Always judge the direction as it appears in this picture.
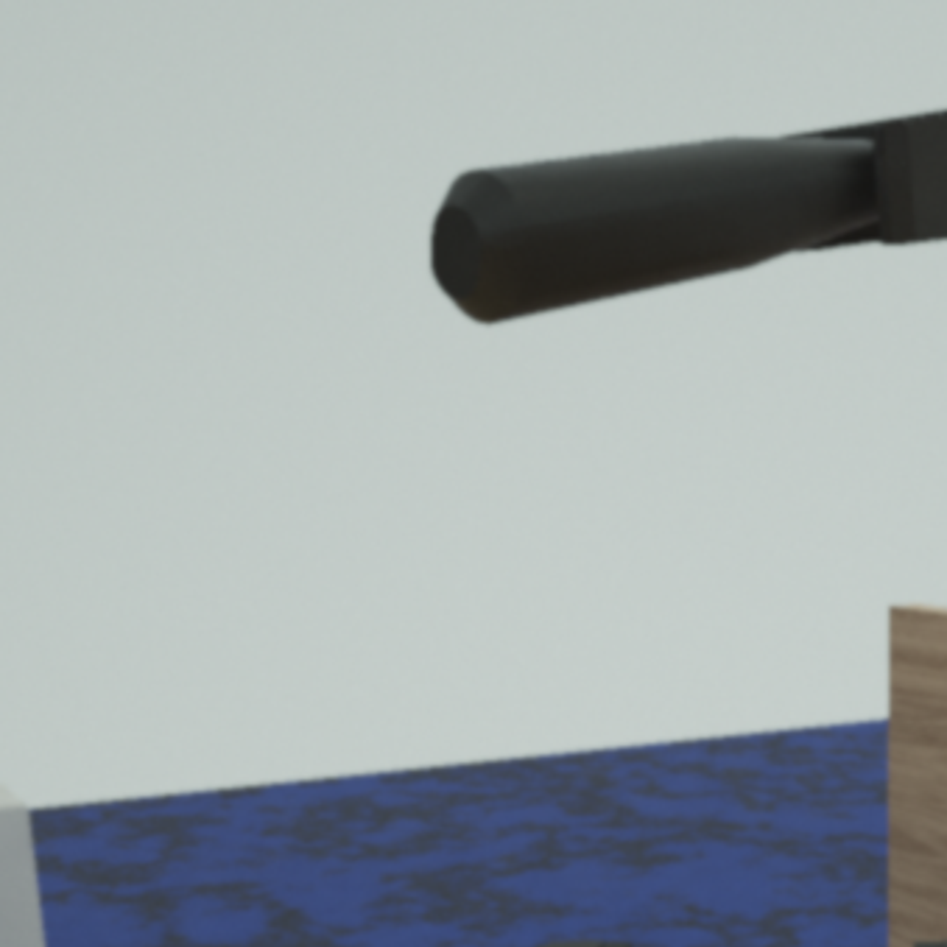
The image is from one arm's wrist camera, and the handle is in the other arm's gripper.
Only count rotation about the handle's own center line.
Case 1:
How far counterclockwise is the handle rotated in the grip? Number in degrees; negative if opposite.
-20.0
